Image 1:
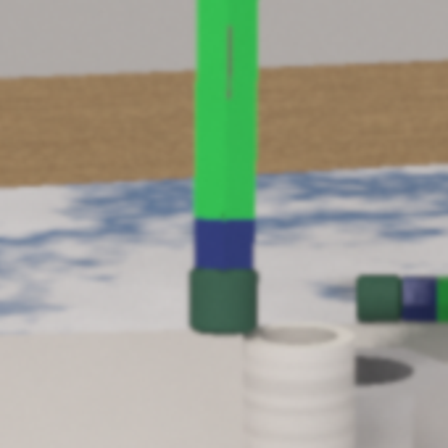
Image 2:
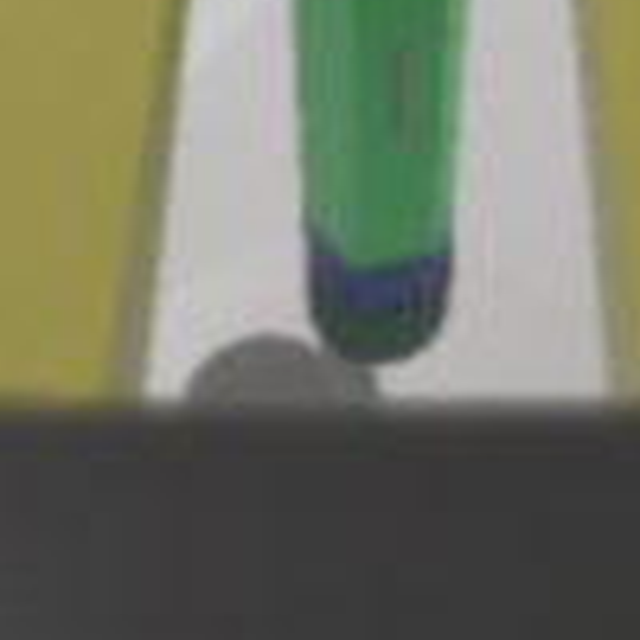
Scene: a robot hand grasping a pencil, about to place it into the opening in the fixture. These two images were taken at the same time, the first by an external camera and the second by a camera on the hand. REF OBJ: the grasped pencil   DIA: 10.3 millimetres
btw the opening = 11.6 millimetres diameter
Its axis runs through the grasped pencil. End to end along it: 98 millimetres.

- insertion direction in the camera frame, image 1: [-0.02, 0.98, 0.21]
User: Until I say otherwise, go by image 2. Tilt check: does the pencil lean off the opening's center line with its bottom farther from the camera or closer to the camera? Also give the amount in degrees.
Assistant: 6° farther
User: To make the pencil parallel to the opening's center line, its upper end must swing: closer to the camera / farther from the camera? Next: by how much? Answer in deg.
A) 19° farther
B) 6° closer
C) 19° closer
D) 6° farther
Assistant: D
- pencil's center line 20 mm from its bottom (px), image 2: (379, 175)
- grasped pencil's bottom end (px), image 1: (222, 332)
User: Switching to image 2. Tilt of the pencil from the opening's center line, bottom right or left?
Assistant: left
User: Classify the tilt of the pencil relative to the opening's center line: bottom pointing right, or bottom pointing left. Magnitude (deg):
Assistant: 3° left
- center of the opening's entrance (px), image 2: (261, 413)
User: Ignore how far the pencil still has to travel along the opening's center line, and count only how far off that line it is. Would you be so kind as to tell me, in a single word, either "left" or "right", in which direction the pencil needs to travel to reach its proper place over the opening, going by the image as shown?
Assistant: left
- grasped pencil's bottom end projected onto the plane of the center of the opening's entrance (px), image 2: (378, 304)
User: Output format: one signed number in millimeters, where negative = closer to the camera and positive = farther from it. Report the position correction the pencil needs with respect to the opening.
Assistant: -6.2
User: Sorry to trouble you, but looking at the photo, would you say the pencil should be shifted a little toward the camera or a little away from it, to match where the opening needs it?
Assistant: toward
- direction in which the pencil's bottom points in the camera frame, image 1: [-0.02, 0.99, 0.10]
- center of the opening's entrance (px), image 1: (298, 335)
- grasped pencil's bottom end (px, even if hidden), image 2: (378, 300)
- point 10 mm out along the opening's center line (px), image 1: (298, 269)
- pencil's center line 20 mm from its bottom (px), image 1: (225, 196)
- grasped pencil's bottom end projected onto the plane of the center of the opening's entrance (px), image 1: (222, 336)
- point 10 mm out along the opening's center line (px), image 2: (247, 344)
